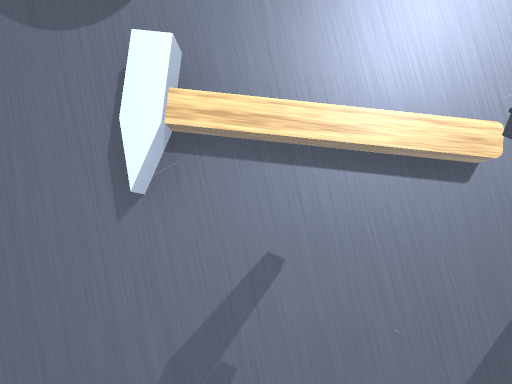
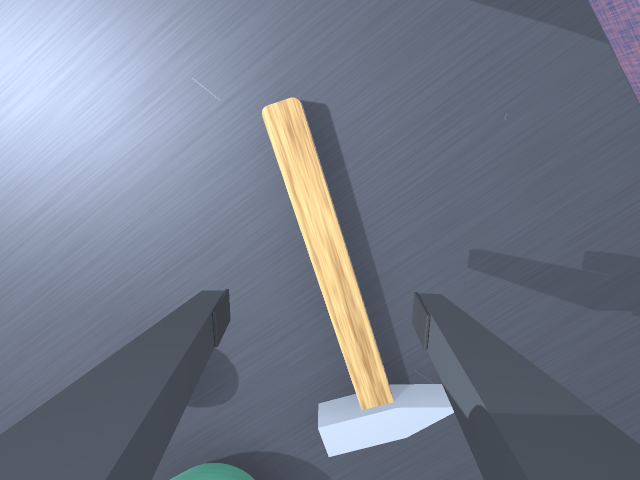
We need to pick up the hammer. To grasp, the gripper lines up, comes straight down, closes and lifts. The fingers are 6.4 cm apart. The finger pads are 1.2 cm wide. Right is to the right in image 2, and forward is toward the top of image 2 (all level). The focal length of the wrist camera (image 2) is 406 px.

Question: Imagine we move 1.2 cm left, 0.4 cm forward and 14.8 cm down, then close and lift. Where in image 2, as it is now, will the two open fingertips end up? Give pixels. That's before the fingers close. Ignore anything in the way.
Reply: (259, 209) and (351, 210)

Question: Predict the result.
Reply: It swings in the fingers, since they grip too far from its center of mass.
